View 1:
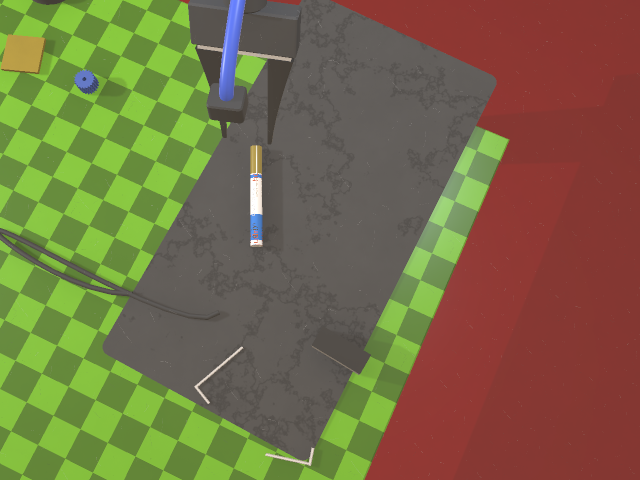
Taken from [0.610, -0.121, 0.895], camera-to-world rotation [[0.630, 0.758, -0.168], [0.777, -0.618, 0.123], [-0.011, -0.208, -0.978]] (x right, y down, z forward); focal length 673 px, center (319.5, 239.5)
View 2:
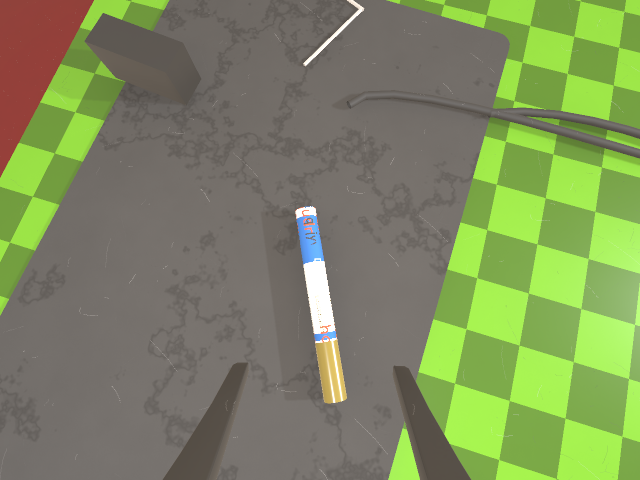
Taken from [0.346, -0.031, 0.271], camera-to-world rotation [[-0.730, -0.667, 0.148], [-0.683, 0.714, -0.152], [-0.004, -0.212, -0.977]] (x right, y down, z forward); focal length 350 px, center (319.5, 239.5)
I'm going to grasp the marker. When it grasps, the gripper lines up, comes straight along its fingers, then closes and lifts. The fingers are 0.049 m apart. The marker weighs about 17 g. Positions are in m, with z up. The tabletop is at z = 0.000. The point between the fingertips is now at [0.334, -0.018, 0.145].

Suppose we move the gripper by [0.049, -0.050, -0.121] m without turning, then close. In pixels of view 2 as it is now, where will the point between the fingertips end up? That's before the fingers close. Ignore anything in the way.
[318, 241]

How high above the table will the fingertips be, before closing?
0.024 m

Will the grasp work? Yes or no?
No
